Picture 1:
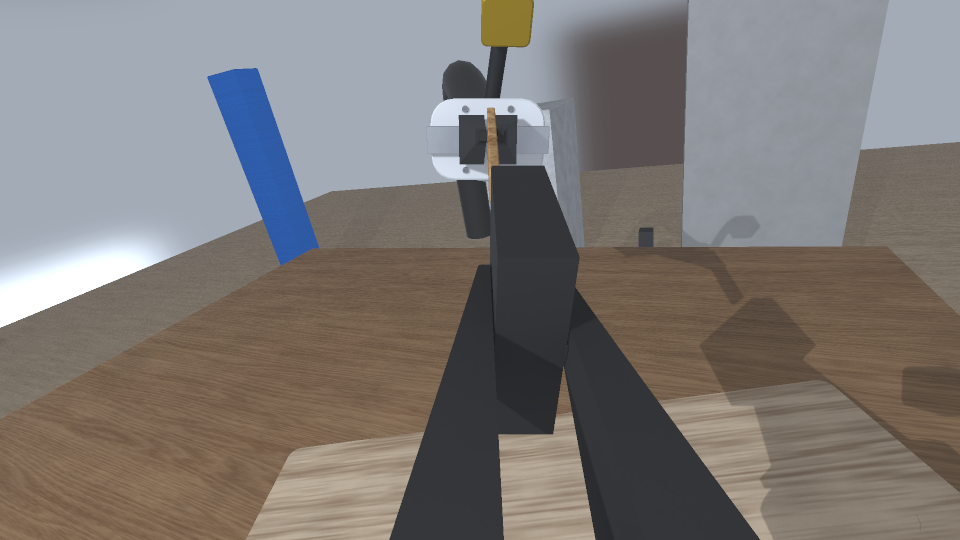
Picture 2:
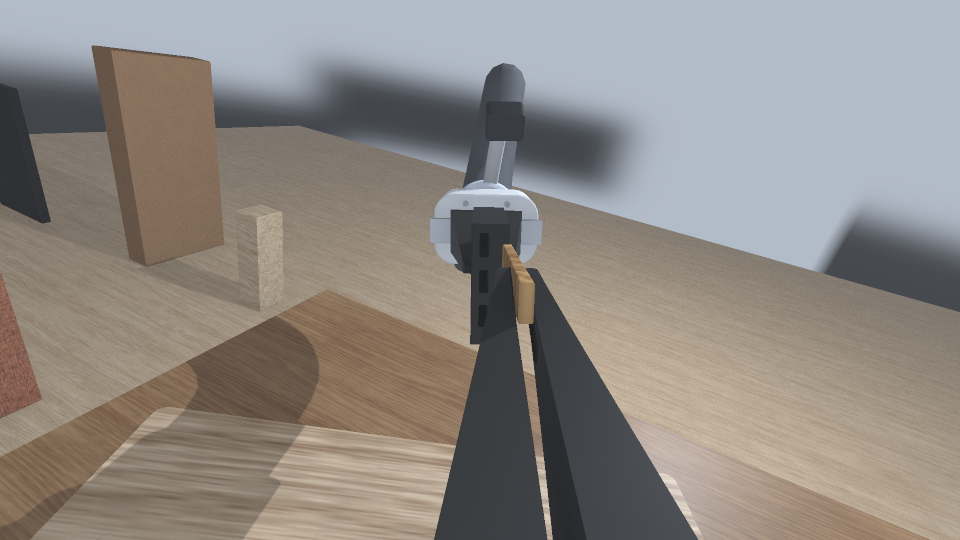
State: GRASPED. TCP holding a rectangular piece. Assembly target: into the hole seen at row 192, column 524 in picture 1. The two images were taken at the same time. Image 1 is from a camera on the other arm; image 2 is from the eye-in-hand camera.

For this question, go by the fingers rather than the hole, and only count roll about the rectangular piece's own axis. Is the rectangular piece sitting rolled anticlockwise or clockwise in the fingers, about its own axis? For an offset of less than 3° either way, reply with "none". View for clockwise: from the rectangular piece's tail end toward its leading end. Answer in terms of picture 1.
none
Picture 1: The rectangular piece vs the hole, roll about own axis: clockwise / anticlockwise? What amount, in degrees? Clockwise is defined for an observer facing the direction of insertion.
0°
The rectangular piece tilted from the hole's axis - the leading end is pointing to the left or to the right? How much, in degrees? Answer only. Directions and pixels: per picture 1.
1° left
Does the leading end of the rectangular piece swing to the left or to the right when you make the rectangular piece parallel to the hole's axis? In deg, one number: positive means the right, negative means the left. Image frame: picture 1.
1
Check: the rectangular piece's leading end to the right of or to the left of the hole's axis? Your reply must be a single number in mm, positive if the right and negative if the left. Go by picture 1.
-11.0
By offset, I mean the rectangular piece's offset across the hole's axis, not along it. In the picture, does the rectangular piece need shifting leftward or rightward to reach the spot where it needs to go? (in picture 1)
It needs shifting rightward.
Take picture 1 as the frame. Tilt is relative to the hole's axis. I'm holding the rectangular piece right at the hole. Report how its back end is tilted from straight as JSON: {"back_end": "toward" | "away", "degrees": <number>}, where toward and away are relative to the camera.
{"back_end": "toward", "degrees": 5}
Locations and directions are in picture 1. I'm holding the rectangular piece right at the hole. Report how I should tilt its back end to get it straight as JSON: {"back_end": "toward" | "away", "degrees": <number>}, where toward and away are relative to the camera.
{"back_end": "away", "degrees": 5}
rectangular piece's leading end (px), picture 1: [494, 190]
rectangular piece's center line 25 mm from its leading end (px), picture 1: [493, 163]
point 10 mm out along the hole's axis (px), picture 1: [521, 182]
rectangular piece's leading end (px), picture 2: [506, 256]
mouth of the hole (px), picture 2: [484, 245]
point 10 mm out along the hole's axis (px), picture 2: [484, 250]
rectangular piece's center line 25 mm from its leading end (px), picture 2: [510, 265]
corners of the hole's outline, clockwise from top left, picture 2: [479, 233], [489, 233], [489, 257], [479, 257]
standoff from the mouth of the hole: 10.0 mm
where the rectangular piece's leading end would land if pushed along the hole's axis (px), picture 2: [505, 251]
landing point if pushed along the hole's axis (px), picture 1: [495, 200]
